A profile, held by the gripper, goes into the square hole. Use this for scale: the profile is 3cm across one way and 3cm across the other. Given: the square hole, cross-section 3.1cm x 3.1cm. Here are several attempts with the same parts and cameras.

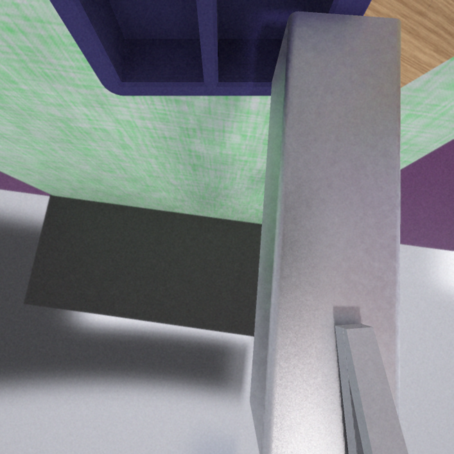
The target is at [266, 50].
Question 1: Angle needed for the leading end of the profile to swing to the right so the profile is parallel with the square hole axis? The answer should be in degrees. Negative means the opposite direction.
-5
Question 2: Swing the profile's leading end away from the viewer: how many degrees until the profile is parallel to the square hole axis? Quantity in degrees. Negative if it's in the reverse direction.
1
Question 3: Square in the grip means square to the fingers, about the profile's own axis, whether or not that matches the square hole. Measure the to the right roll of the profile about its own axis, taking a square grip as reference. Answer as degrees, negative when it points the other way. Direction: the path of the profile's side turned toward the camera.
-5
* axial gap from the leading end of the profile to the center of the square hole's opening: 3 mm

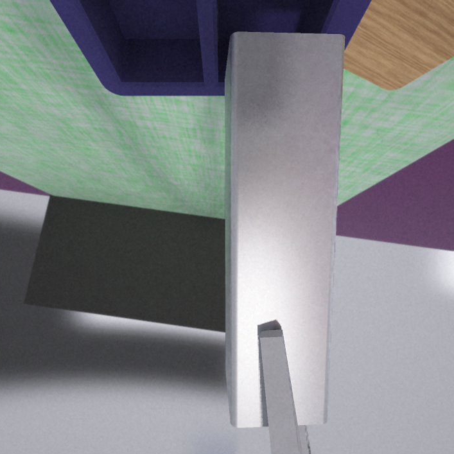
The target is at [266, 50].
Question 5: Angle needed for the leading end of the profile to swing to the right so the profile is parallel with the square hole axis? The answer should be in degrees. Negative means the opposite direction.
-3
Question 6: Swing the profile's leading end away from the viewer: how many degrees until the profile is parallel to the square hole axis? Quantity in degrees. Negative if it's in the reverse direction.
16
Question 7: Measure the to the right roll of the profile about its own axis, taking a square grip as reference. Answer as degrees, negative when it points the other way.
16
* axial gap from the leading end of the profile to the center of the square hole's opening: 6 mm

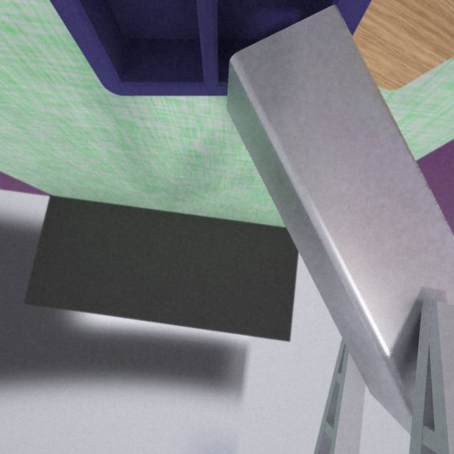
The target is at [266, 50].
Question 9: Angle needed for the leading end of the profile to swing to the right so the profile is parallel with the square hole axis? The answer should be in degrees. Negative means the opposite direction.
24
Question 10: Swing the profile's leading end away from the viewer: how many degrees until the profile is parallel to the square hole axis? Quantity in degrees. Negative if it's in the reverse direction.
15
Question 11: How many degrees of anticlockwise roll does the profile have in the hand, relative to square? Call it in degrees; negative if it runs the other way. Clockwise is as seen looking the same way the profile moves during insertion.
5
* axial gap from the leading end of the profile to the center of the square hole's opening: 10 mm

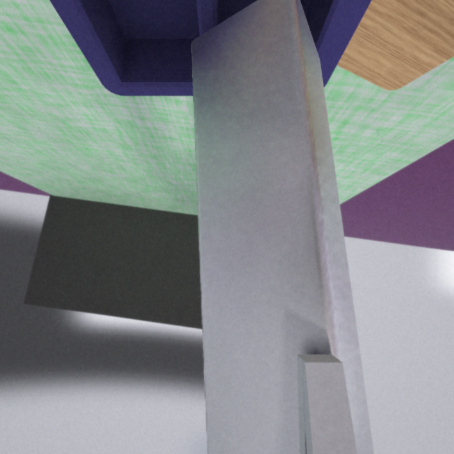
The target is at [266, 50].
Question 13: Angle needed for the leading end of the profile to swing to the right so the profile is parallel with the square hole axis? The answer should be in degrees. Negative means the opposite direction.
3
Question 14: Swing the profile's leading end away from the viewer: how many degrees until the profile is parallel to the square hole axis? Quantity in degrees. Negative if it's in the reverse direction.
0
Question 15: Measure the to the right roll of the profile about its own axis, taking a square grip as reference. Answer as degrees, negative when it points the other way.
-31
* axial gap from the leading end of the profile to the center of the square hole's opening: 6 mm

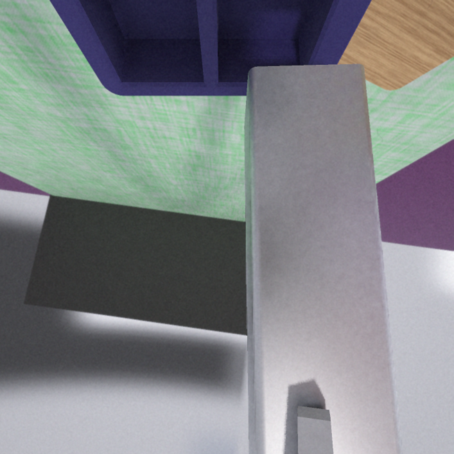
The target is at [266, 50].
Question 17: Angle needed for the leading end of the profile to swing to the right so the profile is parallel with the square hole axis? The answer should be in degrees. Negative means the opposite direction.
0
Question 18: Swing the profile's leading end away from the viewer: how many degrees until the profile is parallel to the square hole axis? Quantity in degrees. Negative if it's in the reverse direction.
0
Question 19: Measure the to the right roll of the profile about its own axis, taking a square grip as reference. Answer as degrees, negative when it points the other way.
15
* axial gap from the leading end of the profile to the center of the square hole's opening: 18 mm

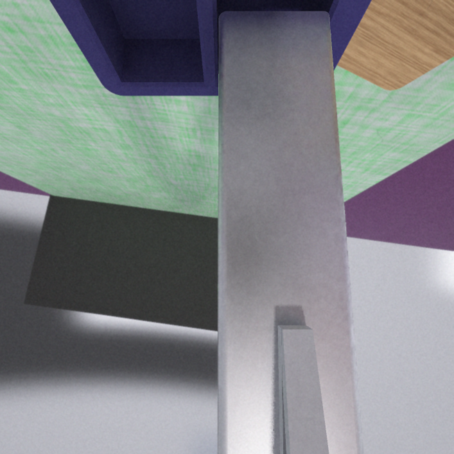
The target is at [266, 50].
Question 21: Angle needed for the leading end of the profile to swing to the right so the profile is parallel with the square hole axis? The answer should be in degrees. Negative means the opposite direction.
0
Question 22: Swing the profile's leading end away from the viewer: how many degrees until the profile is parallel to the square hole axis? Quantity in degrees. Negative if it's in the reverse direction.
0
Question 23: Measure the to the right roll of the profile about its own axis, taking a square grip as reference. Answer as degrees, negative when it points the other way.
0
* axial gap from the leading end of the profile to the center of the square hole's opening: 2 mm

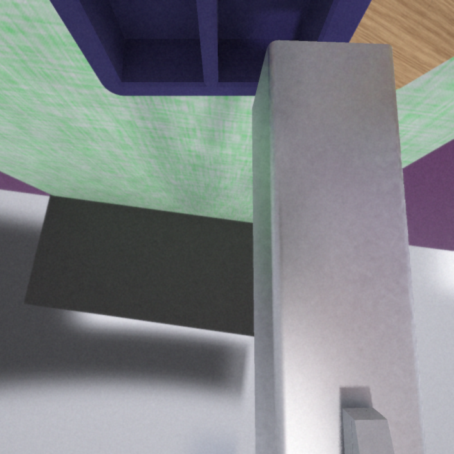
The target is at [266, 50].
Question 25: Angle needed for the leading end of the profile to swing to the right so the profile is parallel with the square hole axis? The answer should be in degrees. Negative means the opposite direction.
-1
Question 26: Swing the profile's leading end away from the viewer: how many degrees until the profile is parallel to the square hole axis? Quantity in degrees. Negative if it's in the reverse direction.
2
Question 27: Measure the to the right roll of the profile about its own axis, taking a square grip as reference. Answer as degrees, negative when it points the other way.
0
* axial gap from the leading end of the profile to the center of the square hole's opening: 17 mm

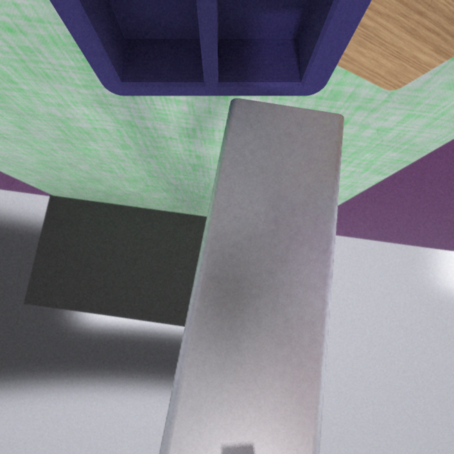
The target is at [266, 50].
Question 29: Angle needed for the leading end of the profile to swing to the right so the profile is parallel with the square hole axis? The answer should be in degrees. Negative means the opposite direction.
-9
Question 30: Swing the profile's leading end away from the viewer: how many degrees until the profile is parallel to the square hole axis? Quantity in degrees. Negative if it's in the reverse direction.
-7
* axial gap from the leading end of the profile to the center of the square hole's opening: 30 mm
